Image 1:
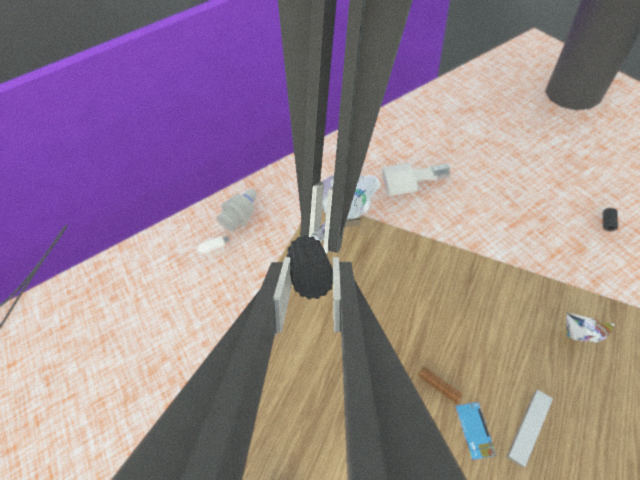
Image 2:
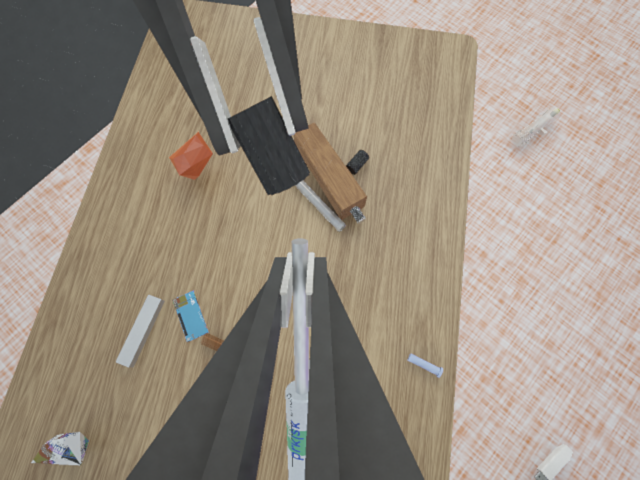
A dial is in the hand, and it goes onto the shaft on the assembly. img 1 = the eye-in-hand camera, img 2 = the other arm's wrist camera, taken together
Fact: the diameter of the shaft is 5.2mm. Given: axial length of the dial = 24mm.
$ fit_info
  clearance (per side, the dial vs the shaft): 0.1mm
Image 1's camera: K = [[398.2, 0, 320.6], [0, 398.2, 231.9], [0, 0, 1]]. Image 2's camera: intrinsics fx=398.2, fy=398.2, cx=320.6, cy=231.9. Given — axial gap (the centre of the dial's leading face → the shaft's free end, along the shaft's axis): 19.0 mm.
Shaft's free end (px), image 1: [313, 241]
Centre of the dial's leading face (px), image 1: [305, 253]
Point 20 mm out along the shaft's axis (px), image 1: [296, 257]
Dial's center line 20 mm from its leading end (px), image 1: [312, 275]
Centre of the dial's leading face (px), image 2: [288, 183]
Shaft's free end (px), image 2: [299, 241]
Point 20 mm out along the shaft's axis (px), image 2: [298, 178]
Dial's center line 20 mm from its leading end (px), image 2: [255, 119]
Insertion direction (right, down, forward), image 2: [0.00, 0.94, 0.35]
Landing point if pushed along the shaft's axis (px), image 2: [290, 244]
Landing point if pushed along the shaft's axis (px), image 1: [320, 237]

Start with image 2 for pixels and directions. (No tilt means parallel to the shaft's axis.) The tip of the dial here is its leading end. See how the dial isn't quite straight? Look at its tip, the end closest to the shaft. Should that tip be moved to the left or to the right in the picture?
Left

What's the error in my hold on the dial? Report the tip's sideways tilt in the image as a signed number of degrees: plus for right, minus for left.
26°

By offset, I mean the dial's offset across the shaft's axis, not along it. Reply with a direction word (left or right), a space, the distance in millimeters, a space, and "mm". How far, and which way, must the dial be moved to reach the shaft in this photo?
right 3.0 mm

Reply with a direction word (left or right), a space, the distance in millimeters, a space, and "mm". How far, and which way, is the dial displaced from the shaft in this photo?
left 3.0 mm

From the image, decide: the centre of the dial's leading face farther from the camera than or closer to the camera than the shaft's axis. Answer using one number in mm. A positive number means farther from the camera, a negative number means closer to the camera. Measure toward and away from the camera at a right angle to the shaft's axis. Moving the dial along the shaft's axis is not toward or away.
-1.9

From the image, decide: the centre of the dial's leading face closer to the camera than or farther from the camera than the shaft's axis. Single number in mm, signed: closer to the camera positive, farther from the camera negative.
1.9

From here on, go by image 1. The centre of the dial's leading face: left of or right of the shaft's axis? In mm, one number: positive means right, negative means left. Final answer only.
3.0

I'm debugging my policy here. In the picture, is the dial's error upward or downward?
Upward
